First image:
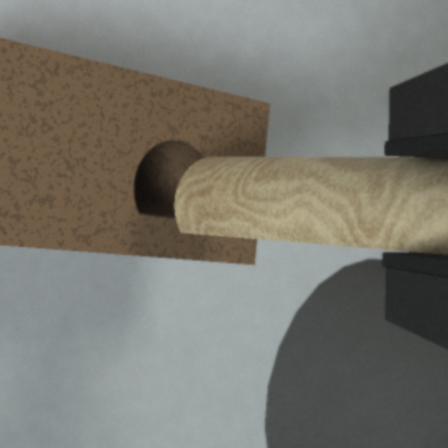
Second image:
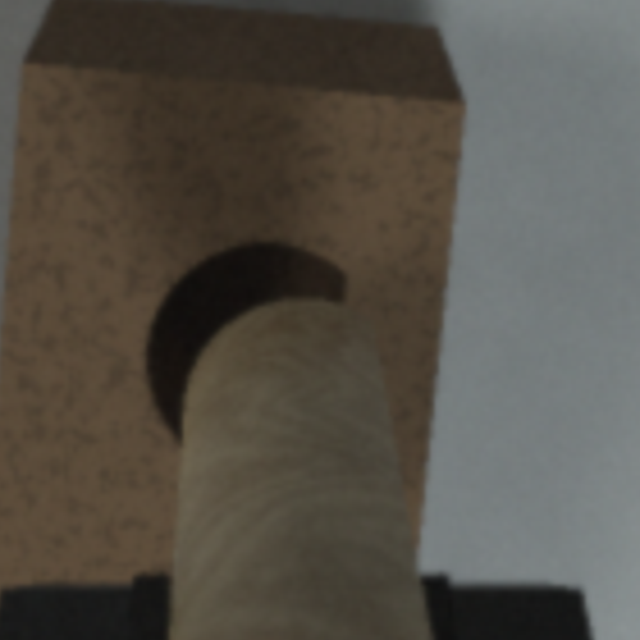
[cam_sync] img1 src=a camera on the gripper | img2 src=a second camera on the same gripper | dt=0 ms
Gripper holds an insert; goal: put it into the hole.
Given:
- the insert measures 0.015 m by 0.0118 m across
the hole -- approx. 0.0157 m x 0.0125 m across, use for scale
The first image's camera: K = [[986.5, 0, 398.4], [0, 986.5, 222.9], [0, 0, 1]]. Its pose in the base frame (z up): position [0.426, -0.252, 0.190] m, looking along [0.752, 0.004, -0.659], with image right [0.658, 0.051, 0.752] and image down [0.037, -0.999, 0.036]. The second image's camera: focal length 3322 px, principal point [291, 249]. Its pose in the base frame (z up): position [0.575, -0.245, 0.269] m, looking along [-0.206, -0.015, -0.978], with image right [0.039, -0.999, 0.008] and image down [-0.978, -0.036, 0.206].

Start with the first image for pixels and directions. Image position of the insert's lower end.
[212, 204]
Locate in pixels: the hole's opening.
[176, 189]
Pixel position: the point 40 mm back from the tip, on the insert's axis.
[410, 214]
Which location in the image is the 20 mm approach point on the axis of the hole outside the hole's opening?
[256, 190]
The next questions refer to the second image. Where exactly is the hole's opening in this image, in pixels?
[265, 360]
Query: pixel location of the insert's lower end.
[303, 414]
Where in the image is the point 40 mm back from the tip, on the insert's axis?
[318, 603]
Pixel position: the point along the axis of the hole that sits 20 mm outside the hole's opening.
[265, 440]
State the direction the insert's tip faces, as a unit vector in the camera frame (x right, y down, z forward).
[-0.02, -0.19, 0.98]
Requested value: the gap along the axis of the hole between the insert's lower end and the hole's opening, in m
0.0107 m
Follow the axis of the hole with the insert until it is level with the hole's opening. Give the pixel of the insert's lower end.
[301, 373]
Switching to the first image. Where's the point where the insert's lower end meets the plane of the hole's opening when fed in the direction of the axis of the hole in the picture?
[171, 203]
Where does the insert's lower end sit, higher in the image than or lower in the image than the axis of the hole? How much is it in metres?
Lower, 0.0024 m
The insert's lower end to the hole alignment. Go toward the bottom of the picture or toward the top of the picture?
Up
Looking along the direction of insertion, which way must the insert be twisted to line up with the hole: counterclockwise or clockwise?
clockwise
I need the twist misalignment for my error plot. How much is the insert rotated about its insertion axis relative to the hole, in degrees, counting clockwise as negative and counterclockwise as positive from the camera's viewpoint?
5°
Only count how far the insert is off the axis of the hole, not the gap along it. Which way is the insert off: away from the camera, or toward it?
toward
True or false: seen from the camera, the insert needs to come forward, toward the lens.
False
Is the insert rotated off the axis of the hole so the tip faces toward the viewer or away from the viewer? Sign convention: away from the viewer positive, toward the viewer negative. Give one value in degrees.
-1
